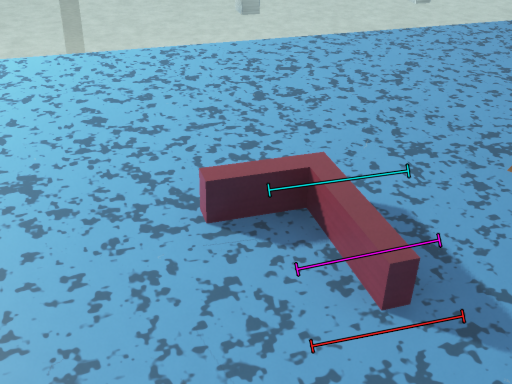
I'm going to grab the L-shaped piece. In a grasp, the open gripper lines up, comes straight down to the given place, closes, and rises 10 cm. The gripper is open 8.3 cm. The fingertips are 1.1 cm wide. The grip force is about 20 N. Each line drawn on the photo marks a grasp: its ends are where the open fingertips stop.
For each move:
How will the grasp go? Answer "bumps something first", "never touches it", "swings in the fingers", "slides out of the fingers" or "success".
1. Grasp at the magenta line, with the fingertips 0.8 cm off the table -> success
